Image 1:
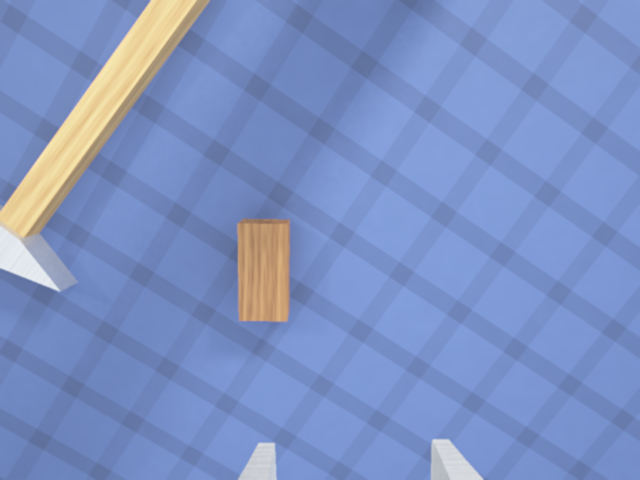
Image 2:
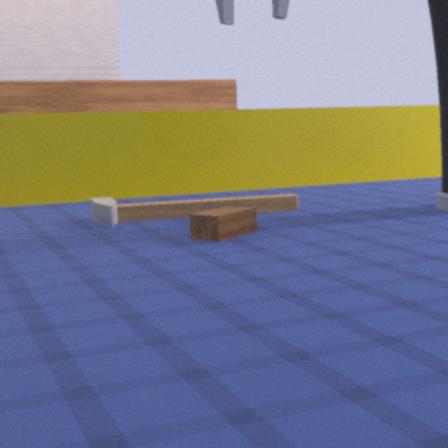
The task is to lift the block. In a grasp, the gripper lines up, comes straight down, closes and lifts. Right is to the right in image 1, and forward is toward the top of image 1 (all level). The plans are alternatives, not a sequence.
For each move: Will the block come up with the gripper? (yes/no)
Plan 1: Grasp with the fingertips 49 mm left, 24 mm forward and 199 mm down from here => yes
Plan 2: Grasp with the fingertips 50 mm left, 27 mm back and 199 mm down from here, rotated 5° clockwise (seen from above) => no
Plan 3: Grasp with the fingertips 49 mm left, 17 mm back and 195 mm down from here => yes
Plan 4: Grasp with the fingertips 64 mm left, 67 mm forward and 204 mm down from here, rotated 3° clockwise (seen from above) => no
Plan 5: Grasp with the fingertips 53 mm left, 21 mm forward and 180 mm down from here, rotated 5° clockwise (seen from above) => no
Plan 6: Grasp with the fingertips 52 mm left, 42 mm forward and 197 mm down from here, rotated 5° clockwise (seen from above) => yes
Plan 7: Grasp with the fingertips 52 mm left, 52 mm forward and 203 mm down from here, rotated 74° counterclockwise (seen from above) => no
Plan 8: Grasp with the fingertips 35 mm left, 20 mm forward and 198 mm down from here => no
